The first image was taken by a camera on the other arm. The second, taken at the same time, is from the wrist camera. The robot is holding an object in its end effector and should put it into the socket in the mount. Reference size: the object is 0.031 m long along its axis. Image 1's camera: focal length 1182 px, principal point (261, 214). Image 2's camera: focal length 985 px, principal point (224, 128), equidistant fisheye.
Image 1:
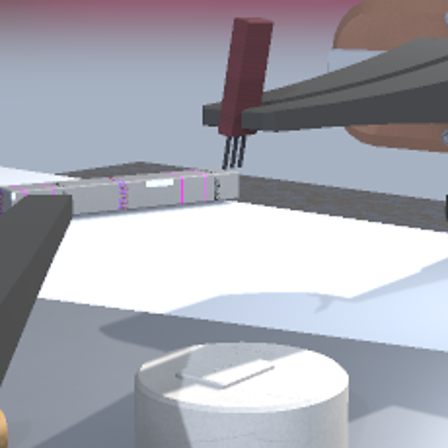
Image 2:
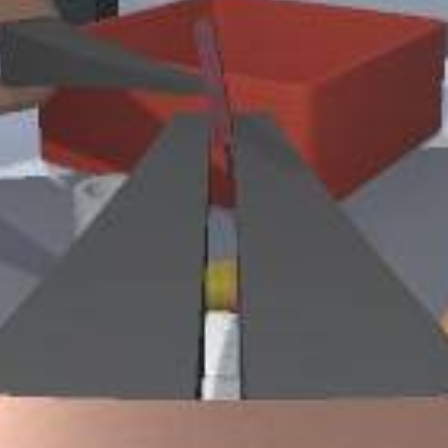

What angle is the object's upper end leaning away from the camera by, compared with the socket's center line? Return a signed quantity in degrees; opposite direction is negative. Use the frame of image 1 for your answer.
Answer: -6

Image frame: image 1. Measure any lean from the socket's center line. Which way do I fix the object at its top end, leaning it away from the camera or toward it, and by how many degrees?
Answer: Away from the camera, 6°

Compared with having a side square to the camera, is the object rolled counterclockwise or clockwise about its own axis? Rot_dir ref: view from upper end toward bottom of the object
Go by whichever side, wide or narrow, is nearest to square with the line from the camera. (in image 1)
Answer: clockwise

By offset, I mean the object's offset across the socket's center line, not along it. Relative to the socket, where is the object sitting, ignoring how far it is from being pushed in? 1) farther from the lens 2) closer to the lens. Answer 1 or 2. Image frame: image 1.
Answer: 1

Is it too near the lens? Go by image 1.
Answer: No

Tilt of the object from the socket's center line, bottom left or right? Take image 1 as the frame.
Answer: left

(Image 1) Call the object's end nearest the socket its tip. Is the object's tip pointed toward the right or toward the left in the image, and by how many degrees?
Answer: Toward the left, 8°

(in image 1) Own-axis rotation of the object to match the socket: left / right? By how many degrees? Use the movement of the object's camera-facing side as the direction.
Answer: Can't tell exactly from this view: somewhere between 9° left and 22° right. I'd look again from closer, or from another side.

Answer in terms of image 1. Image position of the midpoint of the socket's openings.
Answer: (225, 367)

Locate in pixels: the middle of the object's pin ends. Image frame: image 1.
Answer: (232, 168)

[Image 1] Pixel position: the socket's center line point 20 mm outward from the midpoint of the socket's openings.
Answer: (225, 274)

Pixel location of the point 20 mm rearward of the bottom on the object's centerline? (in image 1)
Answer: (246, 72)

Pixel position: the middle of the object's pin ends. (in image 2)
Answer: (231, 173)

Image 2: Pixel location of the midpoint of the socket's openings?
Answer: (229, 349)

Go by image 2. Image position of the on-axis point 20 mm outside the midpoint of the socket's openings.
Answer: (229, 267)

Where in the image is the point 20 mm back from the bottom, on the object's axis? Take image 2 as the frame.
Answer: (214, 76)

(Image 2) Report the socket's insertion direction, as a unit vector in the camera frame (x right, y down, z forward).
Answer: [0.00, 0.95, 0.31]

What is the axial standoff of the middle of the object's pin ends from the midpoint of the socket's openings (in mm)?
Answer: 42.0 mm

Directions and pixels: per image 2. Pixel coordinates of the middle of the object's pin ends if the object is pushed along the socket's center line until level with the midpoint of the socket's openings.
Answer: (231, 356)

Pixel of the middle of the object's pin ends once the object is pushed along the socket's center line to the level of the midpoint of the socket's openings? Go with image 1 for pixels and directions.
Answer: (231, 363)

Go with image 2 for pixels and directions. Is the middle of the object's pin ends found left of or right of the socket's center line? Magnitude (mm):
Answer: right, 0.3 mm
